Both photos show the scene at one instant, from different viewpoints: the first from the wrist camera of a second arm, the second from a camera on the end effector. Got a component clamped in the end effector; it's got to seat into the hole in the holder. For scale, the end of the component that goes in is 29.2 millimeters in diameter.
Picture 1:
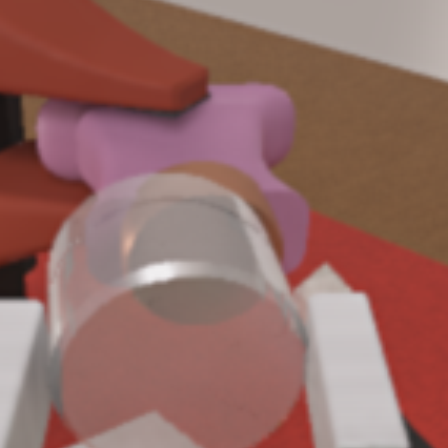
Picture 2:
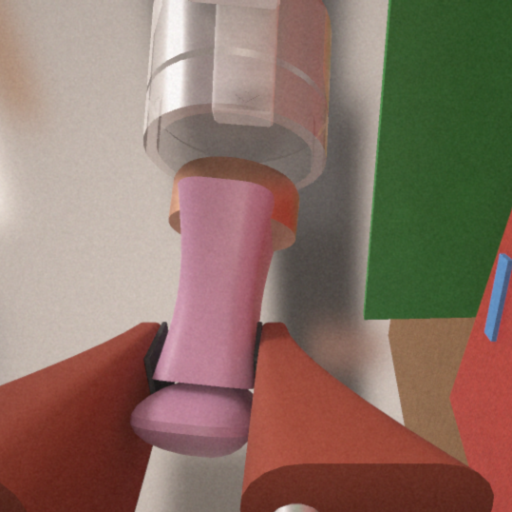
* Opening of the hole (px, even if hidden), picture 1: (161, 275)
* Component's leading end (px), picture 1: (205, 263)
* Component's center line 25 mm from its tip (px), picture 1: (185, 193)
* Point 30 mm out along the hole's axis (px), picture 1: (145, 197)
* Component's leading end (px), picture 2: (238, 187)
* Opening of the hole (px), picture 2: (236, 159)
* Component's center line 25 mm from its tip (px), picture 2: (225, 292)
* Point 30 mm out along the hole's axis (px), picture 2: (228, 297)
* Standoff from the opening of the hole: 2.6 mm
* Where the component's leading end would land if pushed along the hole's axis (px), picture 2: (238, 176)
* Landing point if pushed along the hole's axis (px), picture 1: (207, 271)
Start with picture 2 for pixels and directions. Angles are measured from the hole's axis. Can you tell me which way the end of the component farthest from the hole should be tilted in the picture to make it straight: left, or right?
Right
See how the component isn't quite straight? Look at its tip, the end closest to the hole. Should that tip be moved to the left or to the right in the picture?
Left
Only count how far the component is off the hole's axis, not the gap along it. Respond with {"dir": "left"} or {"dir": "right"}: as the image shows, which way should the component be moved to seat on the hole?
{"dir": "left"}
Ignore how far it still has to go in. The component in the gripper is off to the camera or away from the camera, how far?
Away from the camera, 8.0 mm.
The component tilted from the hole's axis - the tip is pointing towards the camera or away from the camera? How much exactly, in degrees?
0°
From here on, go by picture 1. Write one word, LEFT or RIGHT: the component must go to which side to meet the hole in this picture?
LEFT
